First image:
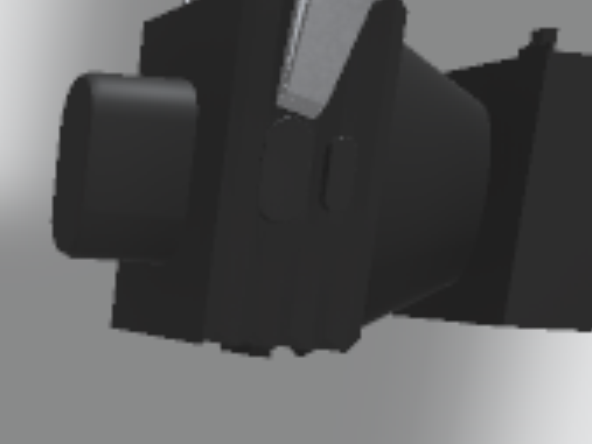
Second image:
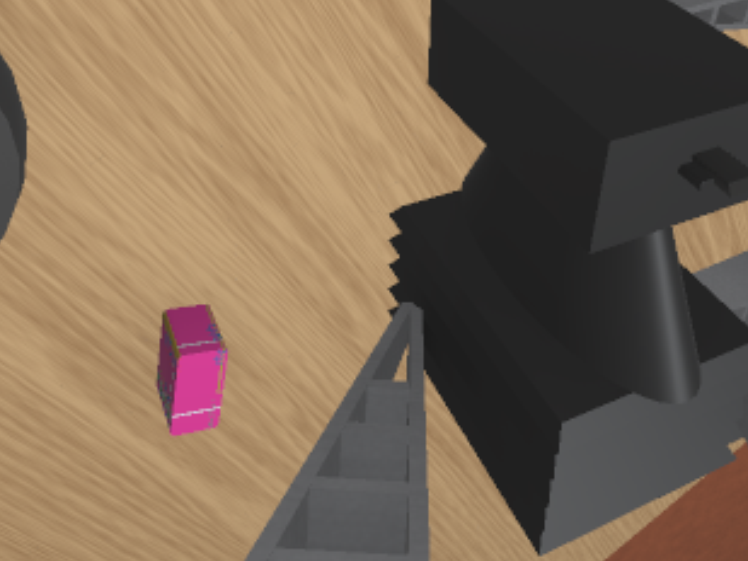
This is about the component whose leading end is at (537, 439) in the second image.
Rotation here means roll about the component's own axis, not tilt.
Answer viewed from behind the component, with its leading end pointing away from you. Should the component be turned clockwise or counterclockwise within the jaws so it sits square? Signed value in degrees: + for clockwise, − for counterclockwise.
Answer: 27
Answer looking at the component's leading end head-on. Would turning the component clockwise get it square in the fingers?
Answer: no
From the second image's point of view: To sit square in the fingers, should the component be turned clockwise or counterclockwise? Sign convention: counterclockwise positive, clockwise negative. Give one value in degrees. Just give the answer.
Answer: -27
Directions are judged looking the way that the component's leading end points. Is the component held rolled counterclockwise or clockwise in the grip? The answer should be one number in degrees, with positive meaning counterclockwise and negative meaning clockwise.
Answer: 27
